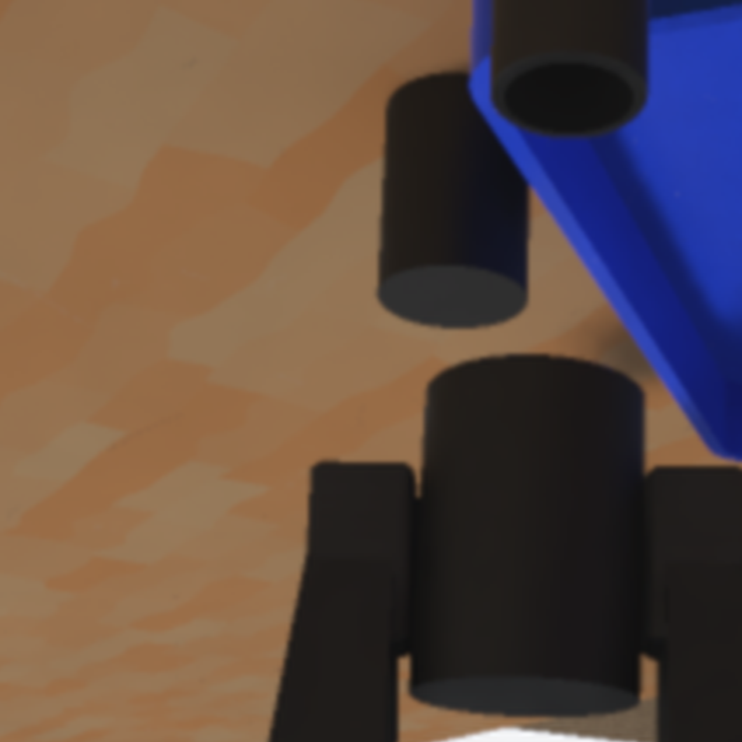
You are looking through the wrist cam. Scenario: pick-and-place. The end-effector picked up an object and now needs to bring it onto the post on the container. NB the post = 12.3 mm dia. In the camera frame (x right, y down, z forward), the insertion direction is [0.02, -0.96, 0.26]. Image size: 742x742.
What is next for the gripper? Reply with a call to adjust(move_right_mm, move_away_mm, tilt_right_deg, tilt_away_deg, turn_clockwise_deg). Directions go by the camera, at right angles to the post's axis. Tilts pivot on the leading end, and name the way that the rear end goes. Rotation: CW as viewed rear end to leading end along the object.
adjust(2.3, -16.7, 1, 0, 0)
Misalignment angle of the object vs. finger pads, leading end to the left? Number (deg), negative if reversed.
-1.4
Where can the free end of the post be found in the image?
(568, 99)
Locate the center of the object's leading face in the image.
(535, 395)
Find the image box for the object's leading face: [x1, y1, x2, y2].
[426, 352, 646, 432]
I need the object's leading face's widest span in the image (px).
220 px
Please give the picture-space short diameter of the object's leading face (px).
80 px
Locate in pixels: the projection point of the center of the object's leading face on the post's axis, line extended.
(565, 314)
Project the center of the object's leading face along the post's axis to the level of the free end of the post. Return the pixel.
(539, 202)
